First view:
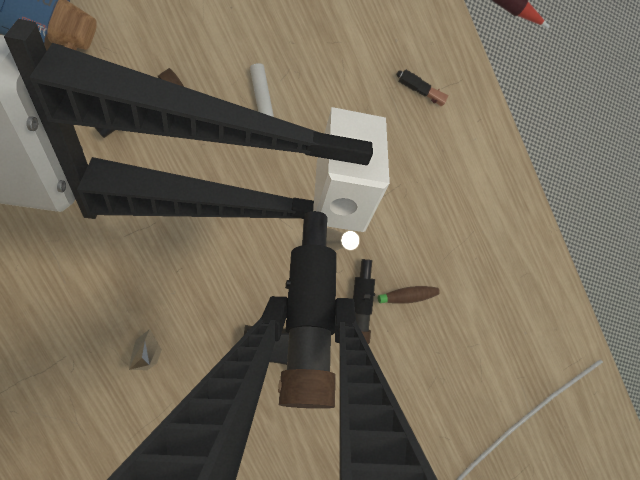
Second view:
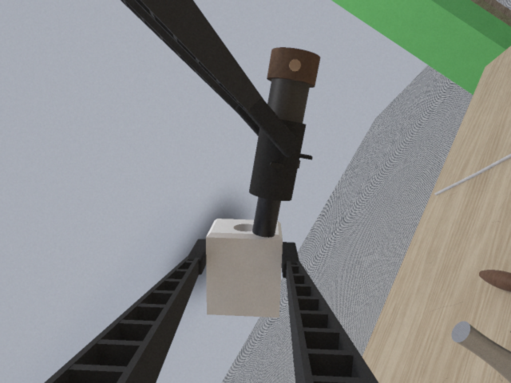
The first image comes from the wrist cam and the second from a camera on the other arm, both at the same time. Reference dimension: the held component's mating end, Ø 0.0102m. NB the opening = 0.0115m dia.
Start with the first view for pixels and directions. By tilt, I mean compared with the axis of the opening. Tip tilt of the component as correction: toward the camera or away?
As correction, the tip should be tilted 9° away from the camera.
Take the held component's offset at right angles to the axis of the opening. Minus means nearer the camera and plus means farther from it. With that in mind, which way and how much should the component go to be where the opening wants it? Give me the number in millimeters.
-6.5 mm
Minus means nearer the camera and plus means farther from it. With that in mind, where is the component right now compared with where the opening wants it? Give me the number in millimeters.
+6.5 mm
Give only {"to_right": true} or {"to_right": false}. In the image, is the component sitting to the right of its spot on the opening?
{"to_right": false}
